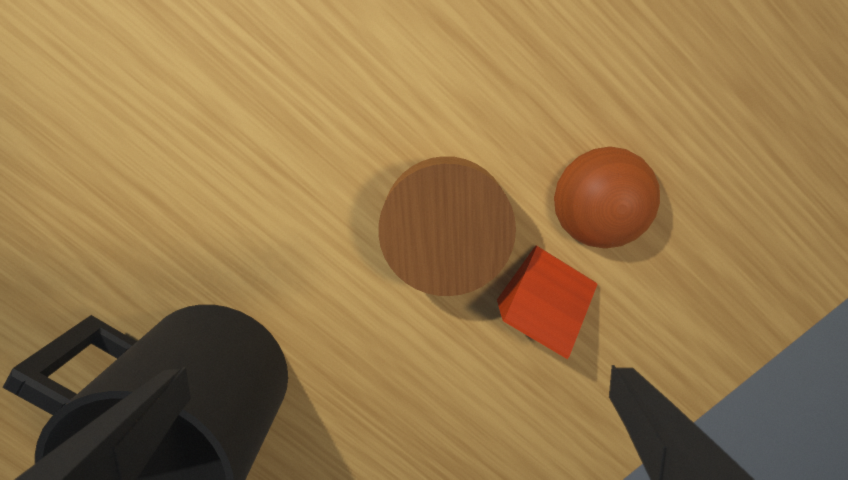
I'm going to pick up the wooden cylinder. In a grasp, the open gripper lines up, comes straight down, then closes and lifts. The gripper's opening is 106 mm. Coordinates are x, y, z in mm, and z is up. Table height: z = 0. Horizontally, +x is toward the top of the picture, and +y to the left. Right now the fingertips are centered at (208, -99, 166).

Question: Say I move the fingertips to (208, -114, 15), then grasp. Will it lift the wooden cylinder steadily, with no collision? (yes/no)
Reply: yes

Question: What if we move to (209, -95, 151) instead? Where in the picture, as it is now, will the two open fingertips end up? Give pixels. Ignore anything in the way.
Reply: (194, 350) and (577, 347)

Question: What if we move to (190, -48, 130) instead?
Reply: (89, 371) and (411, 370)

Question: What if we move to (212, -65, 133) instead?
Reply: (123, 312) and (465, 310)

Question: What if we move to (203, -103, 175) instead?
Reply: (188, 422) and (634, 421)
